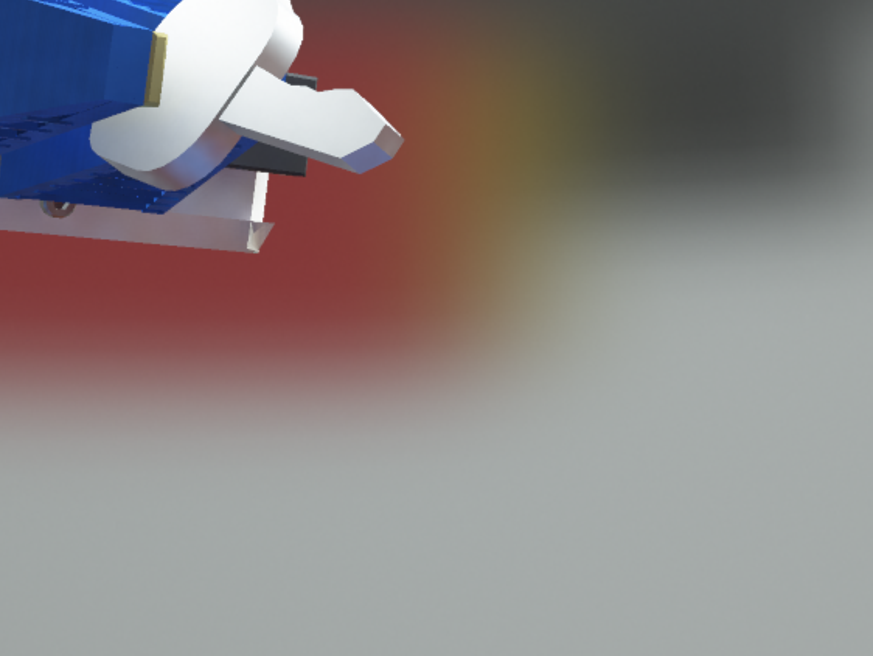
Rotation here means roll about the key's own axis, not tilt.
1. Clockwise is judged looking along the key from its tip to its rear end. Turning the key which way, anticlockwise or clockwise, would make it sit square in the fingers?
anticlockwise
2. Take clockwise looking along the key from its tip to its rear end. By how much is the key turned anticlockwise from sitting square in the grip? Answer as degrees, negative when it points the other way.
-27
